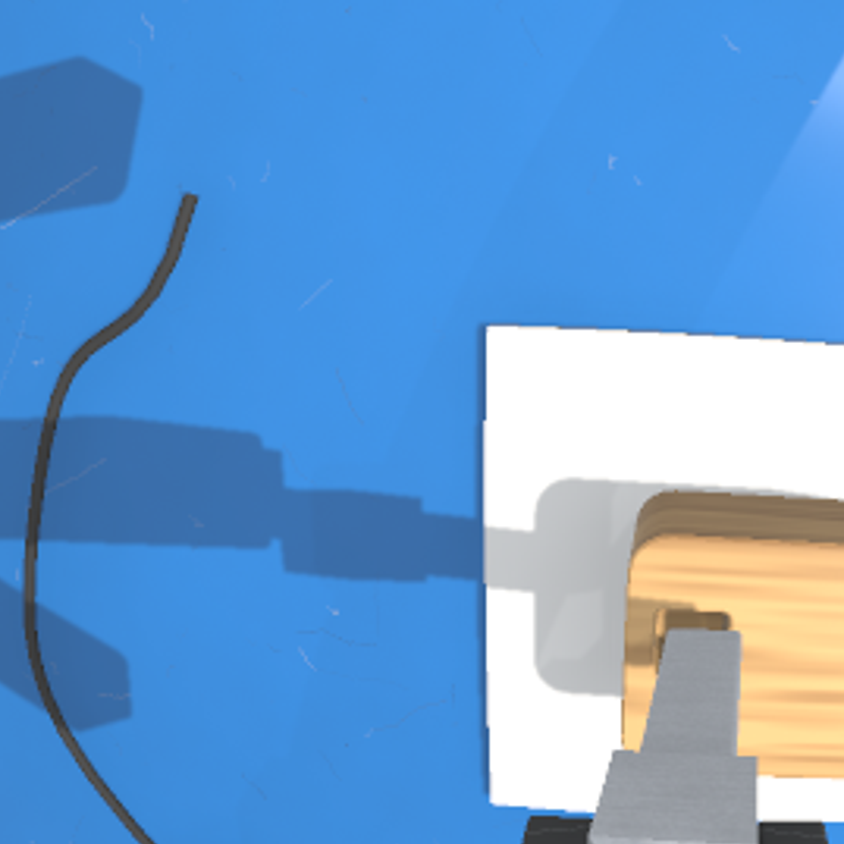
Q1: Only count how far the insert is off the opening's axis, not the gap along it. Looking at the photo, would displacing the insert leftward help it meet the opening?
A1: Yes
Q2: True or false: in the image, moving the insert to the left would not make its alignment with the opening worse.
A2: True
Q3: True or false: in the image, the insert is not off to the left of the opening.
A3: True
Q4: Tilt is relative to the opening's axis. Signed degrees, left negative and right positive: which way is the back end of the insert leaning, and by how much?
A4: -4°
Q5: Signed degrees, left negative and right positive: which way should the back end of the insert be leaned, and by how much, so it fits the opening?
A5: +4°
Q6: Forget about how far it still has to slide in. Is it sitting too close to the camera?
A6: Yes
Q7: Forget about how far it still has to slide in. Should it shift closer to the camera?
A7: No
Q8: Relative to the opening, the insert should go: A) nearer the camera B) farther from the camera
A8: B
